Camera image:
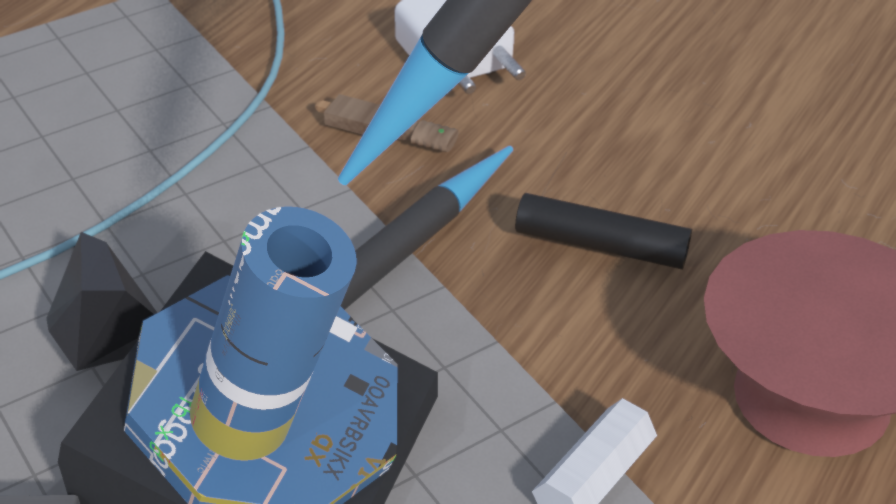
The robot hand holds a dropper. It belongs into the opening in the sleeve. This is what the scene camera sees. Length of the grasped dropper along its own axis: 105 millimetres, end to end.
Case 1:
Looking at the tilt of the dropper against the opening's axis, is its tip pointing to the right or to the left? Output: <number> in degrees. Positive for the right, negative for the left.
-16

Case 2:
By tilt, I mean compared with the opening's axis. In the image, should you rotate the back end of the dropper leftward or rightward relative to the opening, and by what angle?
Leftward, 16°

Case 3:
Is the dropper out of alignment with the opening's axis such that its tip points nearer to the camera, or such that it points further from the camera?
nearer

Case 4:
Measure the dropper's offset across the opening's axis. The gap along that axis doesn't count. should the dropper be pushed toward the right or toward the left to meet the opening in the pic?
toward the left

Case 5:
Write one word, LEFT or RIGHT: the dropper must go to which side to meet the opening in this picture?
LEFT

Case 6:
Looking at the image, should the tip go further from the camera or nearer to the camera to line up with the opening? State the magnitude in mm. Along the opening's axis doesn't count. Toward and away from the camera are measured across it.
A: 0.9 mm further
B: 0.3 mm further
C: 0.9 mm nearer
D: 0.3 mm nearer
A

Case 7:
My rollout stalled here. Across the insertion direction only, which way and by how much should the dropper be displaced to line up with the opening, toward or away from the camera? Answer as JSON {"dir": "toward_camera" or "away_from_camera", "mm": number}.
{"dir": "away_from_camera", "mm": 0.9}

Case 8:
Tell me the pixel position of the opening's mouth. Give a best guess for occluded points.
[299, 251]

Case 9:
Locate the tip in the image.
[342, 181]

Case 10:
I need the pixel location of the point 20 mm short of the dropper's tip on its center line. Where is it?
[403, 106]

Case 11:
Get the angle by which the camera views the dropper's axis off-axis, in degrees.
60

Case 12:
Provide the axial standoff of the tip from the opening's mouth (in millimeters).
23.6

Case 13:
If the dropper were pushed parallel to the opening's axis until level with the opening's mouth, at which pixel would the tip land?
[313, 259]
